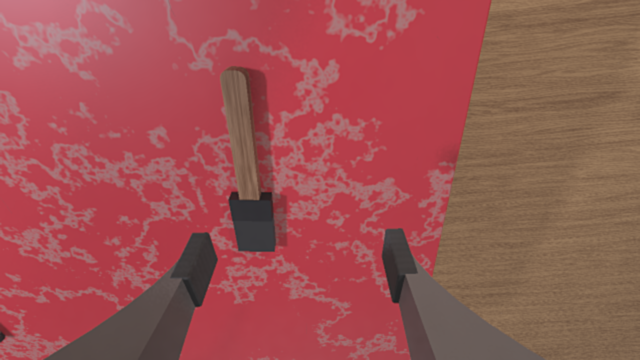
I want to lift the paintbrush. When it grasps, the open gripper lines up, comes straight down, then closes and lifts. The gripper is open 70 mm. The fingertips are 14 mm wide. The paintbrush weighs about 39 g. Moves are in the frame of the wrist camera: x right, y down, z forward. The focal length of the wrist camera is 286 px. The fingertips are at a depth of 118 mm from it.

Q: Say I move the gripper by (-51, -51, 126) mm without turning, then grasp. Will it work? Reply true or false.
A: true

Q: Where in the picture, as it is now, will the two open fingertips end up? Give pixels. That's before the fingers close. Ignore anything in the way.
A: (208, 152) and (290, 150)

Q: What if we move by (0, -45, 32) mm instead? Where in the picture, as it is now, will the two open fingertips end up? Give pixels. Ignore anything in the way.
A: (237, 146) and (369, 143)

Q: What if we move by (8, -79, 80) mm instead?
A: (268, 106) and (369, 103)

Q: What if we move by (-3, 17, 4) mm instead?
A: (211, 284) and (374, 281)

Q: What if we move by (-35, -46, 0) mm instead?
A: (130, 134) and (298, 131)

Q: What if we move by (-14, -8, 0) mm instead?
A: (180, 227) and (348, 223)

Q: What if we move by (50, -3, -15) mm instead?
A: (337, 247) and (530, 244)

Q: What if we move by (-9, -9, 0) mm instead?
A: (191, 224) and (360, 220)

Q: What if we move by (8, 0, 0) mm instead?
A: (233, 246) and (402, 242)
